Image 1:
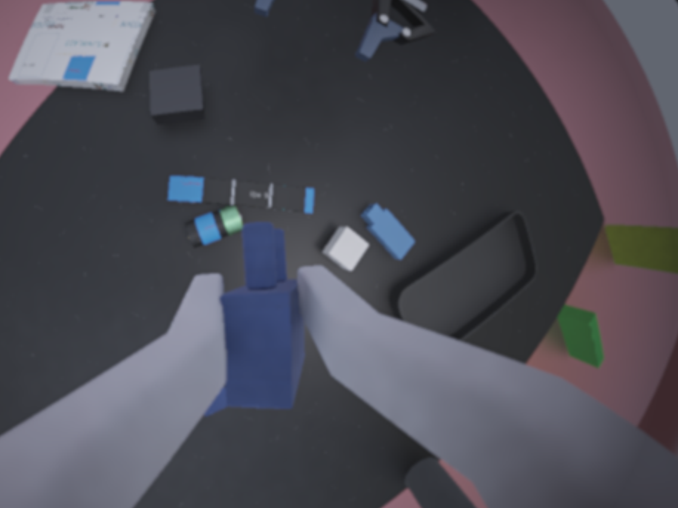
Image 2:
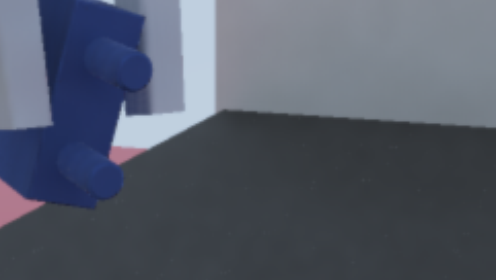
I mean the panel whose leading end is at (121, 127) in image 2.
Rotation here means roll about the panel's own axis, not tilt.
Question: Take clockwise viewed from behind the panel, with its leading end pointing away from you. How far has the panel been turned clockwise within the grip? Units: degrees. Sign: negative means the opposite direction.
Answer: -16
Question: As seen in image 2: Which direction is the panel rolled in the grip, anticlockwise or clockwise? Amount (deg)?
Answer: Clockwise, 16°
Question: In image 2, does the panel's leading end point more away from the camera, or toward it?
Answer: Toward
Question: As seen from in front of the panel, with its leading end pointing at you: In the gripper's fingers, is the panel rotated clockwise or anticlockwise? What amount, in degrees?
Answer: Clockwise, 16°
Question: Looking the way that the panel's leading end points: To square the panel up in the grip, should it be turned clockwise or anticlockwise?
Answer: Clockwise
